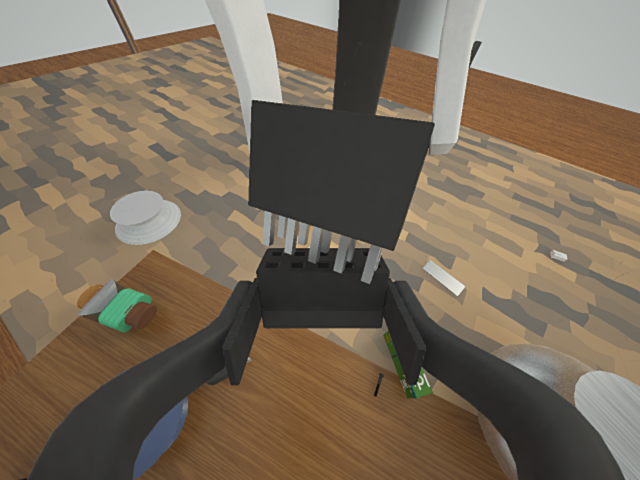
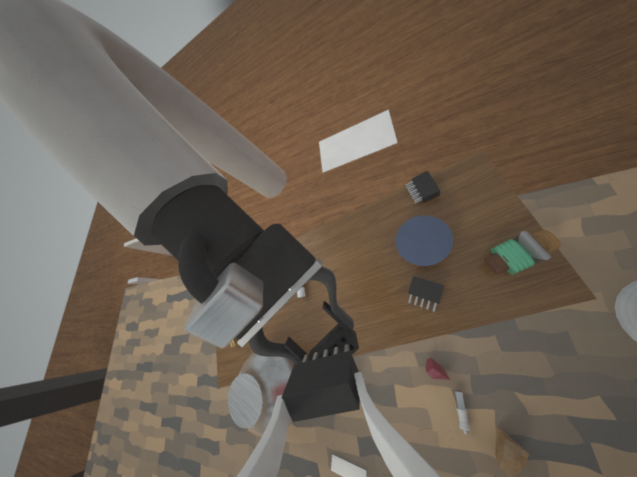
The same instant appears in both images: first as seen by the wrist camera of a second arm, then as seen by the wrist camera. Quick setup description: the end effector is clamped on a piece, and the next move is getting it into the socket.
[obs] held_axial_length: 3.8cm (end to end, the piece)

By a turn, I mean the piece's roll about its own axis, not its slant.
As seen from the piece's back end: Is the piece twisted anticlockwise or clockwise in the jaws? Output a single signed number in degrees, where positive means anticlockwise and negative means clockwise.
5.6
